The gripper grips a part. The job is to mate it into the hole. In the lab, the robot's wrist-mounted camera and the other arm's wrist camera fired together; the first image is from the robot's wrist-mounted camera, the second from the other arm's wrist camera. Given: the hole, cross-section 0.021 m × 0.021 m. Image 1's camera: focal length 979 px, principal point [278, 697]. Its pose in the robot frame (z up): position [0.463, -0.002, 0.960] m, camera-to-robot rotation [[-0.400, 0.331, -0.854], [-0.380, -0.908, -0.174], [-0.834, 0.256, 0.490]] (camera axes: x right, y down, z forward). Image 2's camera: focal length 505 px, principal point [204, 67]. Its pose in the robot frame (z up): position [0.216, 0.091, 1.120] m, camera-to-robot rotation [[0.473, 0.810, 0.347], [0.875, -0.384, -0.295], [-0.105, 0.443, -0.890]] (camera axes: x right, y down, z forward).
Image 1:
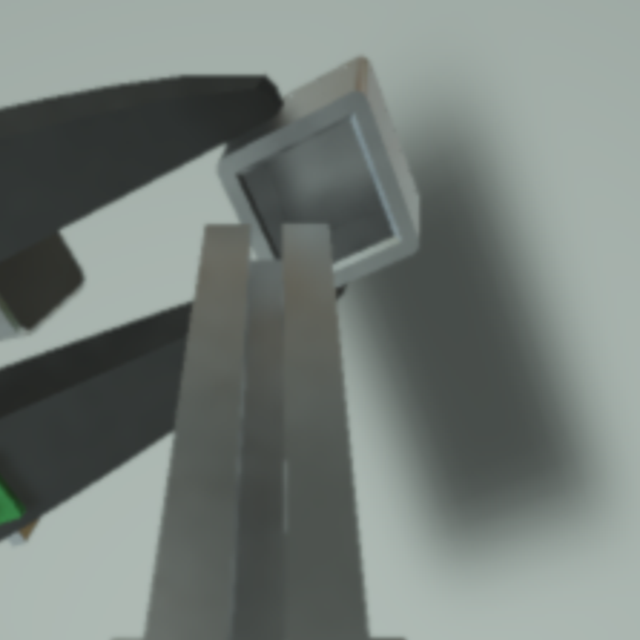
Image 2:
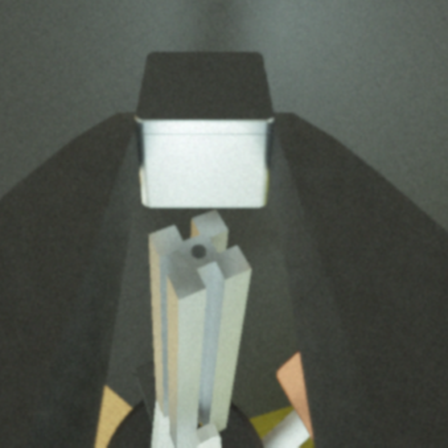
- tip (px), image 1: [267, 286]
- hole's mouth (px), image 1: [319, 207]
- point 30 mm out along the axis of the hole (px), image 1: [307, 273]
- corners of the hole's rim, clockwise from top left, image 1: [241, 176], [350, 120], [395, 238], [291, 284]
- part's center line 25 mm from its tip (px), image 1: [265, 353]
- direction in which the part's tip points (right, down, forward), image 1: [0.00, -0.70, 0.71]
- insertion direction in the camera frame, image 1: [0.09, -0.70, 0.70]
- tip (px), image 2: [198, 251]
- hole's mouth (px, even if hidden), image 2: [204, 163]
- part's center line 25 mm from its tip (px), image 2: [196, 302]
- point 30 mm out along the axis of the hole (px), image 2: [204, 243]
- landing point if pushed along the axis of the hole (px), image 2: [198, 188]
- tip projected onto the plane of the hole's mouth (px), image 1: [279, 236]

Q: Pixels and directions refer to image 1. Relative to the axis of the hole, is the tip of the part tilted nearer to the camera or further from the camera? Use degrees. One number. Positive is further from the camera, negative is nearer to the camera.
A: 1

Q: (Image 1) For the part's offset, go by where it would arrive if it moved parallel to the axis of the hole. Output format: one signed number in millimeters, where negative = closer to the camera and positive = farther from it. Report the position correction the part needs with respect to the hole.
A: -7

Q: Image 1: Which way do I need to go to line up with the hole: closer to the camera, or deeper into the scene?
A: Closer to the camera.

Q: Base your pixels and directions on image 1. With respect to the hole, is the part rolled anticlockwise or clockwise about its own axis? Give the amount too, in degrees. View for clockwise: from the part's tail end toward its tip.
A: 26° clockwise

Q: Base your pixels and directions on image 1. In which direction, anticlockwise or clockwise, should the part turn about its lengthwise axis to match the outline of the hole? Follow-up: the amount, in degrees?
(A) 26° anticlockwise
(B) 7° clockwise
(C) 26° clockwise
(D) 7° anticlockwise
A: A

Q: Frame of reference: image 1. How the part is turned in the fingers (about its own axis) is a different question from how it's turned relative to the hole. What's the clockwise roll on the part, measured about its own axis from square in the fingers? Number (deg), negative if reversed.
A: 0
